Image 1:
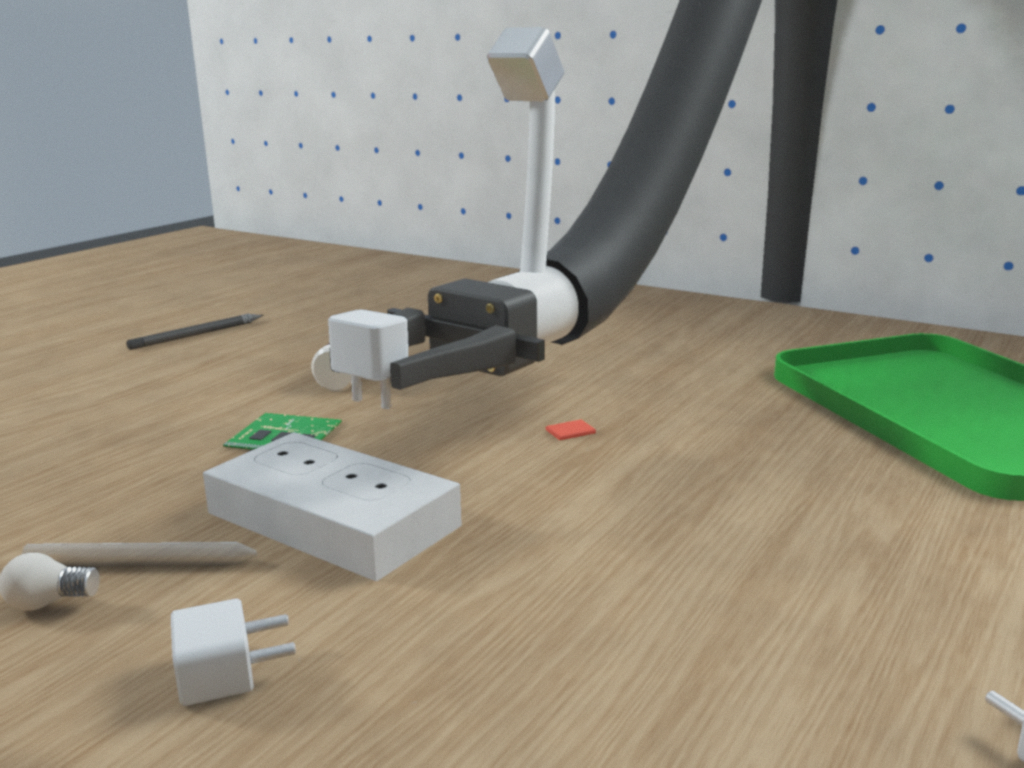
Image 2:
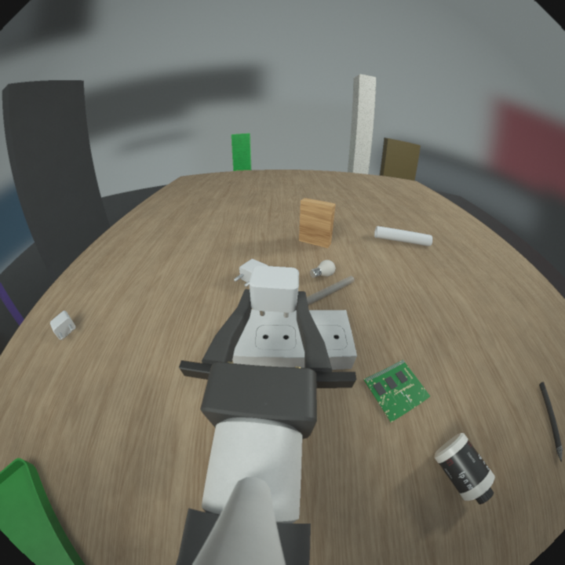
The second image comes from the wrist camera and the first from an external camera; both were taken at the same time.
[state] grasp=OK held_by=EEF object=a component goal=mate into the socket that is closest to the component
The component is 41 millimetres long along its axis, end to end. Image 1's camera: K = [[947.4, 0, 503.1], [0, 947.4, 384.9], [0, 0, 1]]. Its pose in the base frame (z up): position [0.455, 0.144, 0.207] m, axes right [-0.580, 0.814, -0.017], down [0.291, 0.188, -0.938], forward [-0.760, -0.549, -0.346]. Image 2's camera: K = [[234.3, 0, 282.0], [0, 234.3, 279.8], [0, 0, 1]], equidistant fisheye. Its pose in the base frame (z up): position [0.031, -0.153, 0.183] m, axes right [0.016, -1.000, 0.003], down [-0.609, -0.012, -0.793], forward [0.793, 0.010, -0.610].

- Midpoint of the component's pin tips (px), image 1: (371, 404)
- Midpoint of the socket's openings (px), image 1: (366, 481)
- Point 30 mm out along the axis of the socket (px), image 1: (361, 422)
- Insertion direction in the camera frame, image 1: [0.02, 0.94, 0.35]
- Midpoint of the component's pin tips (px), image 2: (274, 315)
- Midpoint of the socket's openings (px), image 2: (275, 337)
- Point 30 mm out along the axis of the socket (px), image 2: (275, 314)
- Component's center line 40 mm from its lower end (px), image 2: (274, 277)
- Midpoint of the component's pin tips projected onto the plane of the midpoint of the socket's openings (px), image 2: (275, 343)
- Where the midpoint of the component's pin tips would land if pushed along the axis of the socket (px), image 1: (376, 475)

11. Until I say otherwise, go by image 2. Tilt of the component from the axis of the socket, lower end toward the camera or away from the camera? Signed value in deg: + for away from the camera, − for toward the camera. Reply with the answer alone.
3

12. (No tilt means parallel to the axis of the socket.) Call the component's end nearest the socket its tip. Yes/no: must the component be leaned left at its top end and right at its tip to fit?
yes

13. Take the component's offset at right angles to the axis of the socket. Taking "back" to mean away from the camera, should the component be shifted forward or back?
back

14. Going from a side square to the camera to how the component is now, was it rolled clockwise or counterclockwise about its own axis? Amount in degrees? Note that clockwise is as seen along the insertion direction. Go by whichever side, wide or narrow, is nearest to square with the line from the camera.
Clockwise, 4°

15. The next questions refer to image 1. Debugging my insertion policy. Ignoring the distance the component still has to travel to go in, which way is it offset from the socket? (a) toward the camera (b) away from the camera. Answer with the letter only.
b

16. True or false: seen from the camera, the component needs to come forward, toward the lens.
True

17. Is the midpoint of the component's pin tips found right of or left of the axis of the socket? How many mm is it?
Right, 5.2 mm

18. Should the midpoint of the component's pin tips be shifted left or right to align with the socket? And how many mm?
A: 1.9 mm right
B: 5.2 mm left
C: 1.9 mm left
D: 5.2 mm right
B
